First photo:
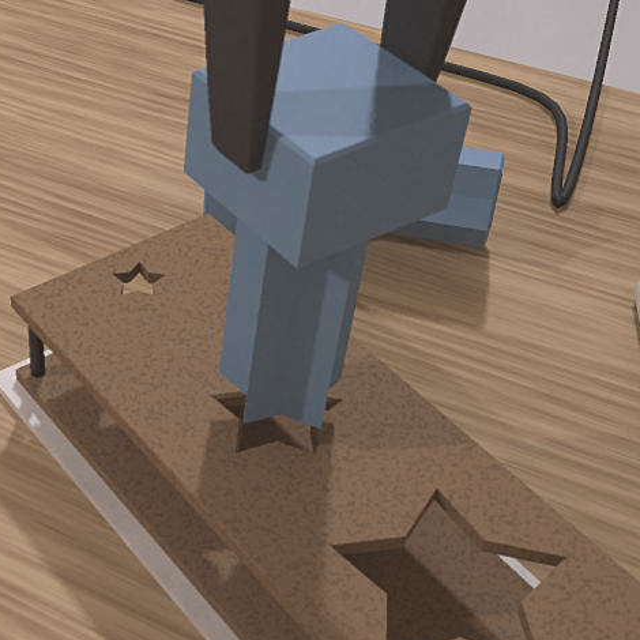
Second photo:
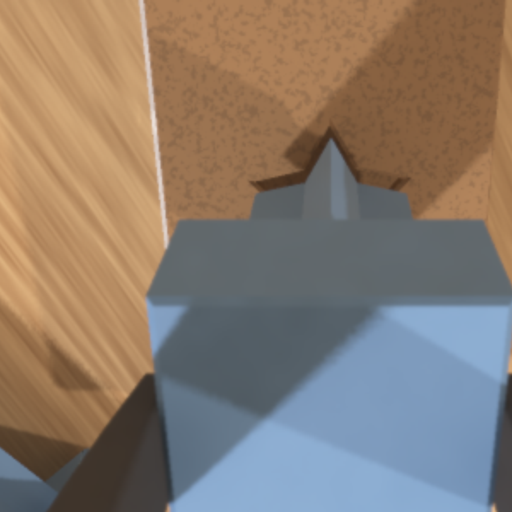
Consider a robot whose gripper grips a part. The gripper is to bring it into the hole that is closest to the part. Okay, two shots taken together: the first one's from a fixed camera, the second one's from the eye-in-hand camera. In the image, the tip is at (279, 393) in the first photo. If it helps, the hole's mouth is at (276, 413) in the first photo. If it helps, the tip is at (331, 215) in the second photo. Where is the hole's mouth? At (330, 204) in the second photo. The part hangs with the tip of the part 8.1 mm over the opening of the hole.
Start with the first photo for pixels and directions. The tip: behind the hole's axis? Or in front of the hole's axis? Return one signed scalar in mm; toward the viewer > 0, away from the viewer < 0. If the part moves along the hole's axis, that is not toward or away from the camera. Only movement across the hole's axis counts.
0.0
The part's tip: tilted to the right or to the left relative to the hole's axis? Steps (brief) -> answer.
Tip at (279, 393)
50 mm back along its center line: (302, 253)
If it were straight, that would be at (295, 255)
The difference has a component of 6.7 px to the right
At about 3.97 px/mm, that's 6.7 / 3.97 = 1.7 mm
Its rear end leans asin(1.7 / 50) = 2° that way, so its tip points to the left
Answer: left
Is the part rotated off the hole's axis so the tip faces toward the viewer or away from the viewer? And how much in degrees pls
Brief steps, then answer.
If it were straight, the part would be seen about 45° from end-on
It's seen about 47° from end-on
Its rear end leans 47 - 45 = 2° away from the viewer, so its tip points toward the viewer
Answer: 2° toward
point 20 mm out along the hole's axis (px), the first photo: (282, 362)
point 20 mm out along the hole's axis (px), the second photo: (334, 233)
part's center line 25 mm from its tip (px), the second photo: (331, 255)
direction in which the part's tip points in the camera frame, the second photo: [0.00, -0.51, 0.86]
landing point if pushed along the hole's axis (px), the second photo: (329, 204)
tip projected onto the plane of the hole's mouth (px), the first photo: (277, 412)
